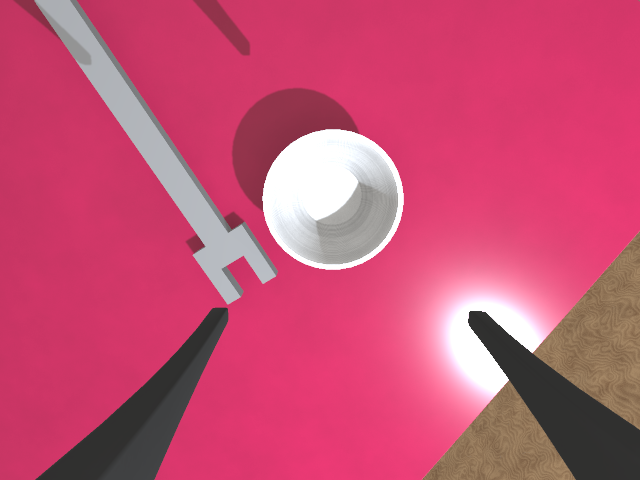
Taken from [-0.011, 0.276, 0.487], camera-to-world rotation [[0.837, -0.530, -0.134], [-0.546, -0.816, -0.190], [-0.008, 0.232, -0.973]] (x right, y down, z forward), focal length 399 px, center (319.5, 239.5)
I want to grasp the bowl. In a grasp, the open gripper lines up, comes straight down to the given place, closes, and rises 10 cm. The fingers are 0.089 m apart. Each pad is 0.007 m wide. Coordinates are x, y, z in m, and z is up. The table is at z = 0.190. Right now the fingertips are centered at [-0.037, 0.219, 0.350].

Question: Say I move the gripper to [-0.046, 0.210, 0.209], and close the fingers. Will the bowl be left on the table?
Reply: Yes

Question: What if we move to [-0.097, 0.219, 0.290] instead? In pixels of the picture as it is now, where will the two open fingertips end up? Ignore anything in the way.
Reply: [163, 324] and [329, 327]

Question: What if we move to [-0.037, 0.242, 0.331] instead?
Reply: [205, 251] and [425, 254]

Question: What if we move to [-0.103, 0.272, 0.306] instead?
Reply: [71, 261] and [258, 263]

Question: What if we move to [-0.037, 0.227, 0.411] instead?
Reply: [141, 400] and [549, 406]

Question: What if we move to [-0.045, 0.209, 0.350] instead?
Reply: [226, 345] and [462, 348]

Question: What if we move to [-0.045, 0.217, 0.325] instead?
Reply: [229, 303] and [434, 306]

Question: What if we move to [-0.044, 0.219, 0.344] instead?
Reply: [217, 318] and [447, 321]

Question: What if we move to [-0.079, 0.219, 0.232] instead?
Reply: [217, 273] and [350, 275]
